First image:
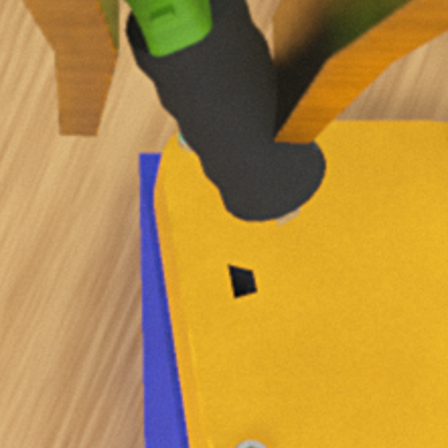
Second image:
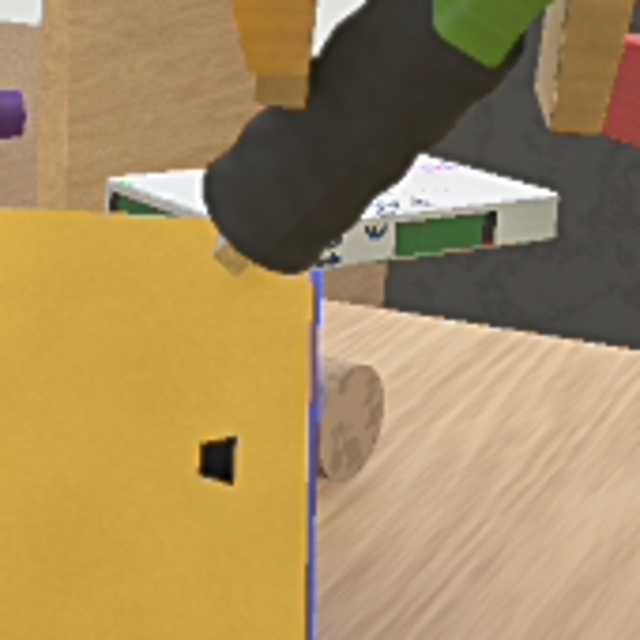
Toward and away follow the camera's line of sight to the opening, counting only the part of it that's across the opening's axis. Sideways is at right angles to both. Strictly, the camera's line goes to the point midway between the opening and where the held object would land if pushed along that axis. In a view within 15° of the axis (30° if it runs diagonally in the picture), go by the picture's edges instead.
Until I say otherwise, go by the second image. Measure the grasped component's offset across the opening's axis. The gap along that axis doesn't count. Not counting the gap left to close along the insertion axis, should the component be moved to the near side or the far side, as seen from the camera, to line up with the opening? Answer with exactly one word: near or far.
near
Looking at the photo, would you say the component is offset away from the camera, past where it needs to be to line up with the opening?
Yes
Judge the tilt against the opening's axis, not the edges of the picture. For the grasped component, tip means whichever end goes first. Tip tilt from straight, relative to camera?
2° away from the camera.
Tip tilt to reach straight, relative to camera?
2° toward the camera.
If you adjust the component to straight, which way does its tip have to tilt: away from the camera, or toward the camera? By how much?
Toward the camera, 2 degrees
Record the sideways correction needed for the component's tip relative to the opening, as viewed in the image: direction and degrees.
Right, 32°
